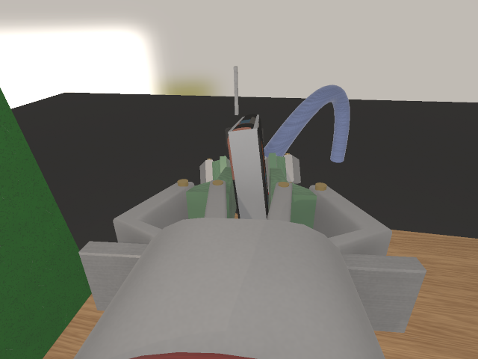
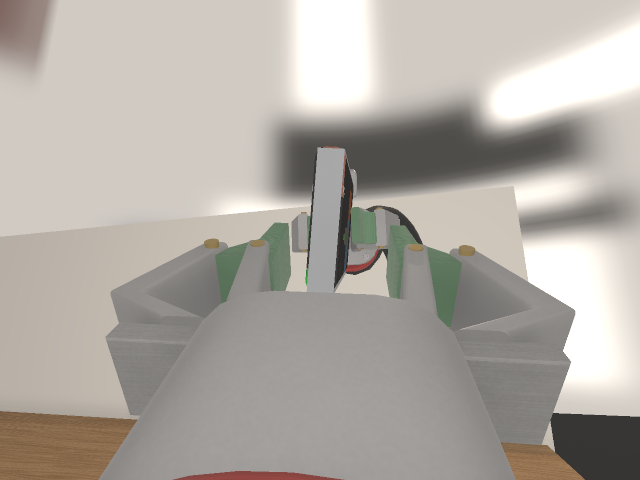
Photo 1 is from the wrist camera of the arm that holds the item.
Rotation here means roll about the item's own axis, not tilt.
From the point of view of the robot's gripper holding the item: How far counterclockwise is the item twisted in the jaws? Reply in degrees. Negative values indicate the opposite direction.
+7
